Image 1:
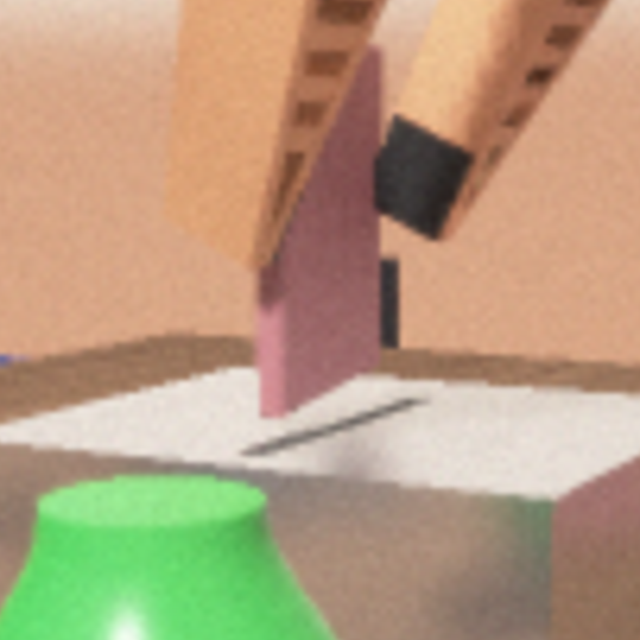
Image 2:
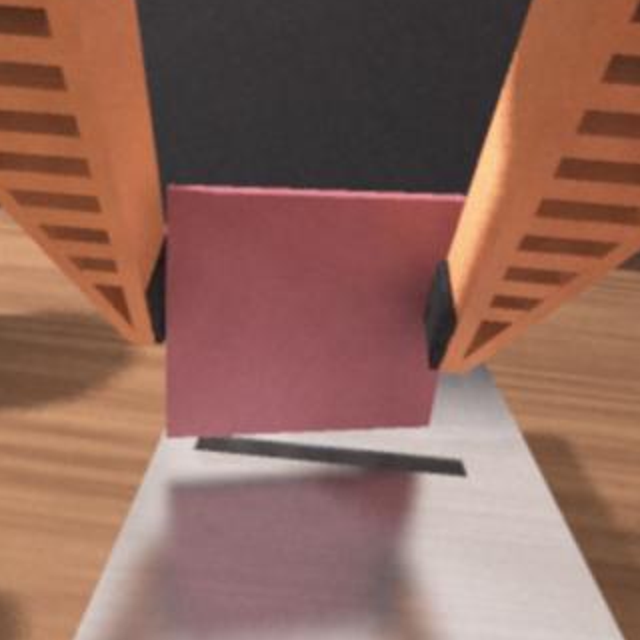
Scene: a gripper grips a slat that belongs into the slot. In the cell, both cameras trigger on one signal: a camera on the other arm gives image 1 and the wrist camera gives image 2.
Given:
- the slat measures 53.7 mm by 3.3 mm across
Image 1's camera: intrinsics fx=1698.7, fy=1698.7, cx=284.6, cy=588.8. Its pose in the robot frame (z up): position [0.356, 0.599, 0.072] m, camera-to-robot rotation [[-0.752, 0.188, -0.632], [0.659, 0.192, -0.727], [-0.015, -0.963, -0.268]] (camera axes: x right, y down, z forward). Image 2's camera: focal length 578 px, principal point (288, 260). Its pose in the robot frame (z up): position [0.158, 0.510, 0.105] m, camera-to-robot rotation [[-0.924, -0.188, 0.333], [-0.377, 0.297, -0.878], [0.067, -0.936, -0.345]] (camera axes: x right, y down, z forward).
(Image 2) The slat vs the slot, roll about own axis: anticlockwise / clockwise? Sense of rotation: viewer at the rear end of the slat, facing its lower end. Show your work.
Across its lower end, its midline runs from (166, 433) to (425, 422)
Matched to the slot, that would run from (170, 414) to (434, 441)
So it's rolled about 13° anticlockwise
Final answer: anticlockwise

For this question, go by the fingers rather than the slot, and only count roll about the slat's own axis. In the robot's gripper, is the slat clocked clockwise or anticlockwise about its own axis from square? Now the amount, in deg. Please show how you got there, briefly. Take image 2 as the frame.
Across its lower end, its midline runs from (166, 433) to (425, 422)
Square in the fingers, that would run from (170, 414) to (434, 441)
So it's rolled about 13° anticlockwise
Final answer: 13° anticlockwise

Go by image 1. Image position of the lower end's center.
(325, 389)

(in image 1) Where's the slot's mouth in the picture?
(343, 423)

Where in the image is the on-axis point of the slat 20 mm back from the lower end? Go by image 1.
(325, 250)

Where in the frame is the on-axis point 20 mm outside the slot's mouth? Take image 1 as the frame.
(343, 289)

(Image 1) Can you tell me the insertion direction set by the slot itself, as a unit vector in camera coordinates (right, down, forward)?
[0.02, 0.96, 0.27]

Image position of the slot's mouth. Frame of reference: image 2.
(328, 454)

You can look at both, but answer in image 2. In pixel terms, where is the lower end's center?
(301, 428)

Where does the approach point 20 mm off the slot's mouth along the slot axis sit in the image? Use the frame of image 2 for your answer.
(337, 370)

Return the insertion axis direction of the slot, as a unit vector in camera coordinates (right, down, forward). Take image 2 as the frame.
[-0.07, 0.94, 0.35]

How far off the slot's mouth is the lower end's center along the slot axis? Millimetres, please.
6.1 mm

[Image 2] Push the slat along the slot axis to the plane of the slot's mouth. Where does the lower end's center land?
(299, 452)

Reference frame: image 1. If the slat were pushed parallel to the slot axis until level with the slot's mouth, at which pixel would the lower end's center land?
(326, 429)
